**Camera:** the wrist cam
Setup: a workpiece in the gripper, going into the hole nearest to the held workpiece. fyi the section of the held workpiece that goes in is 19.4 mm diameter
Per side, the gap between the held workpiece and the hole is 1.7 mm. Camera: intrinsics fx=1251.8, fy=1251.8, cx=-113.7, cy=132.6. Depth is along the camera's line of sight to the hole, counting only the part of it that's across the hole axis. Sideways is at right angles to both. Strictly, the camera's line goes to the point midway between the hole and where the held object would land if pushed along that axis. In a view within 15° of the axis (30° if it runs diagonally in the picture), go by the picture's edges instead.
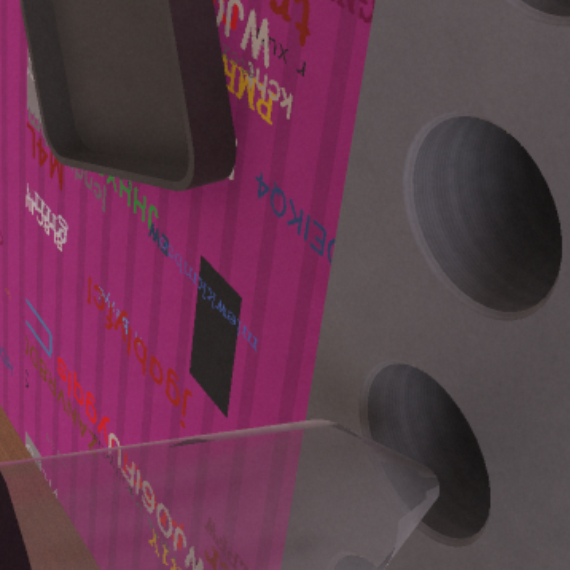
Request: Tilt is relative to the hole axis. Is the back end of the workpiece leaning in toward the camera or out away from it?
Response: toward
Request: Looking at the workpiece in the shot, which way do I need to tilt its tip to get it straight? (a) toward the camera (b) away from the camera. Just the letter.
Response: a
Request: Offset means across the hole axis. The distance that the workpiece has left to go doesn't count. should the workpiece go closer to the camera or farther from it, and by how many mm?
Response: farther from the camera, 1.9 mm
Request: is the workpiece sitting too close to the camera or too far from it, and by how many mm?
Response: too close to the camera, 1.9 mm
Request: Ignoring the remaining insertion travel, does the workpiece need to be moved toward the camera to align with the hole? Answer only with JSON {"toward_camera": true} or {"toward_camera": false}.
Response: {"toward_camera": false}
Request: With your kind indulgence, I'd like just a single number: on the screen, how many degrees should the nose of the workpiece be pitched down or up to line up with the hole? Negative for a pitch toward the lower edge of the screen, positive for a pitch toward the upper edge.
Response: +5°
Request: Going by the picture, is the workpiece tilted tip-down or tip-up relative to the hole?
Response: tip-down
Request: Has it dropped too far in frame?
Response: Yes
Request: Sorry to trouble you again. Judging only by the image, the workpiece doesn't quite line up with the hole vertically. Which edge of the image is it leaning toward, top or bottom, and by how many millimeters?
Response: Bottom, 3.8 mm
